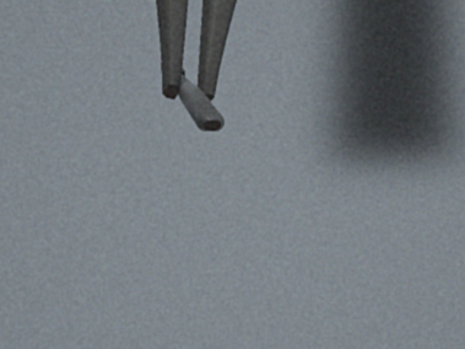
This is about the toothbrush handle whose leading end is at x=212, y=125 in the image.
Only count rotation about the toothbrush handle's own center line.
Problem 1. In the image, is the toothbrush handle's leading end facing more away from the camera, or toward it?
Toward

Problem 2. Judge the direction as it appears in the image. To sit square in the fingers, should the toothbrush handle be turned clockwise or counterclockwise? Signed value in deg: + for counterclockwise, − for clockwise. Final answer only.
-14

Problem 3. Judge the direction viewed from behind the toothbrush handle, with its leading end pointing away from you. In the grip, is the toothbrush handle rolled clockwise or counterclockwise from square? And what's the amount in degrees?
Clockwise, 14 deg

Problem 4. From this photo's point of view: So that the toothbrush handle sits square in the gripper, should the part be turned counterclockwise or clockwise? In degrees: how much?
Clockwise, 14 deg
